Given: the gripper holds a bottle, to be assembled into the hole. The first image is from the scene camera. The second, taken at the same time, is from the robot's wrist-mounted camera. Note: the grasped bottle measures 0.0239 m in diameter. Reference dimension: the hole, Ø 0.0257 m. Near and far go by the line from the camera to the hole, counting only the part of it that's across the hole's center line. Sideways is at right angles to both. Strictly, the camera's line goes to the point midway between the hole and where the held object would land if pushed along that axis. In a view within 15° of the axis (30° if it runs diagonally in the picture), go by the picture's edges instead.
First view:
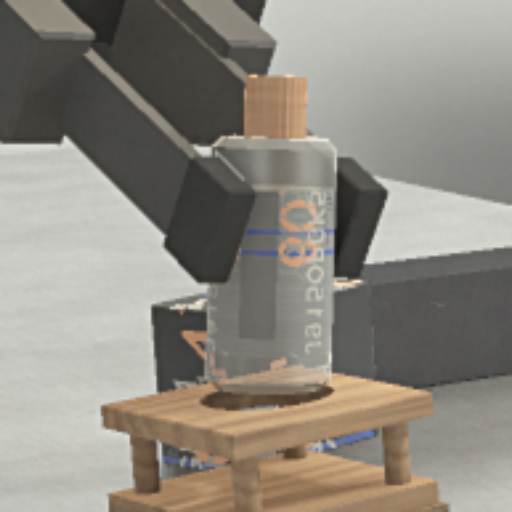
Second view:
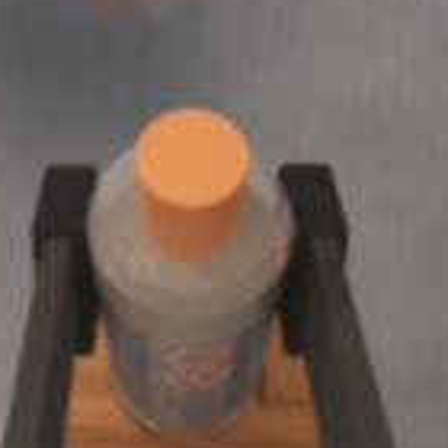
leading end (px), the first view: [268, 388]
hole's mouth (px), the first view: [267, 395]
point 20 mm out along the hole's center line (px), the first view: [259, 295]
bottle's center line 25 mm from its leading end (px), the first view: [271, 261]
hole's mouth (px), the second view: [187, 363]
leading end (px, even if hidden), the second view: [185, 361]
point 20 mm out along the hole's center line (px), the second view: [206, 313]
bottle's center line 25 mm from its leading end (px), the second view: [187, 296]
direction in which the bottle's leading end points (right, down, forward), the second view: [0.01, 0.64, 0.77]
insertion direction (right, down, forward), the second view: [-0.11, 0.64, 0.76]
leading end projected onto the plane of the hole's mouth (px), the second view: [184, 364]
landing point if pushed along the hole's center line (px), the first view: [268, 395]

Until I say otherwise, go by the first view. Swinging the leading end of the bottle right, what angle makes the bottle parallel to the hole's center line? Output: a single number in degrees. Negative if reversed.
5

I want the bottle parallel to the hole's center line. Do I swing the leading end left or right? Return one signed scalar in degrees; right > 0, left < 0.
5

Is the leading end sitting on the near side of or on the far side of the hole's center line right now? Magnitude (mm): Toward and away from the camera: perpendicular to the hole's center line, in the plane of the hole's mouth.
0 mm

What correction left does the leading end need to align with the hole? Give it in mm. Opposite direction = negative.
0

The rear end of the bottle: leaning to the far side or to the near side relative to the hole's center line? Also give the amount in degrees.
4 degrees to the far side

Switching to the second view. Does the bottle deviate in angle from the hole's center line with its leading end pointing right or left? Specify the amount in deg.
6 degrees right

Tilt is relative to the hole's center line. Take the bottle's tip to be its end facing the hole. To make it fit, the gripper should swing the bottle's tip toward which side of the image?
Left
